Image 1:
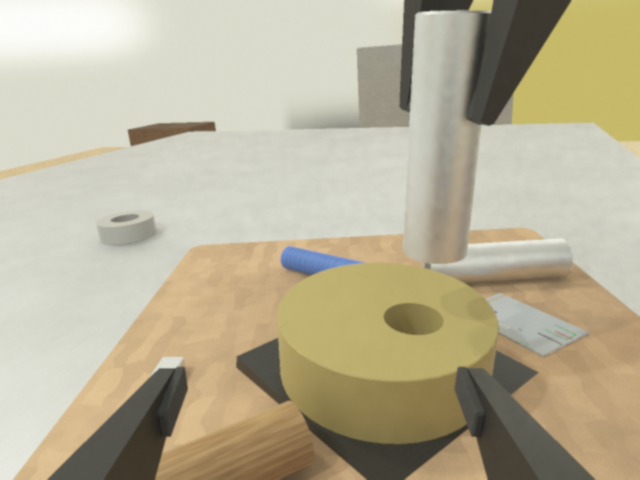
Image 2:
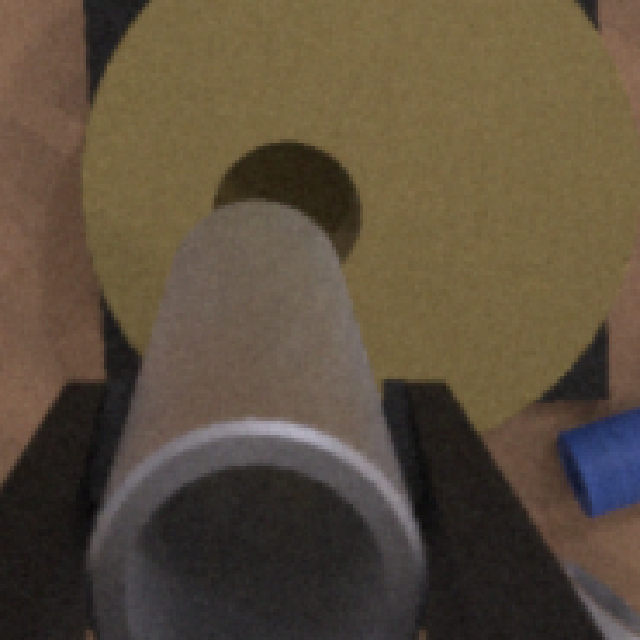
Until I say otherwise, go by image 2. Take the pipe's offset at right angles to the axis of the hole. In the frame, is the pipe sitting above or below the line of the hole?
Below
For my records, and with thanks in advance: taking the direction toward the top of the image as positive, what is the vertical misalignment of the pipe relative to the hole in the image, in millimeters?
-4 mm
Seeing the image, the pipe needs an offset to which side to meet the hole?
The right
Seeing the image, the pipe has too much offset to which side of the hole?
The left
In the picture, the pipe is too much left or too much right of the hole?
Too much left
